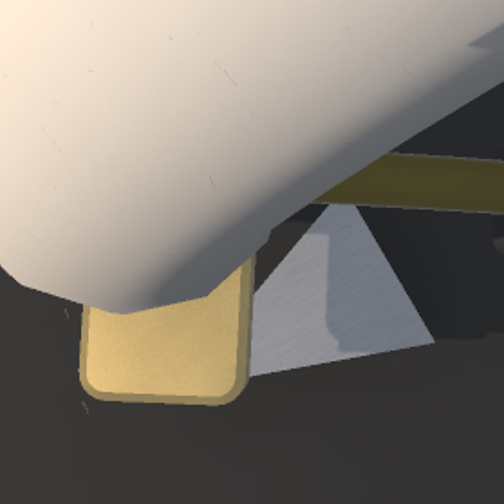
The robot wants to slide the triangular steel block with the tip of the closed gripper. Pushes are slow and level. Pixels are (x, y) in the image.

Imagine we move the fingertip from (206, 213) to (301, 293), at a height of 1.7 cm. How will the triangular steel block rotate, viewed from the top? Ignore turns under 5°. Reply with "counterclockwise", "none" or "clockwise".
none
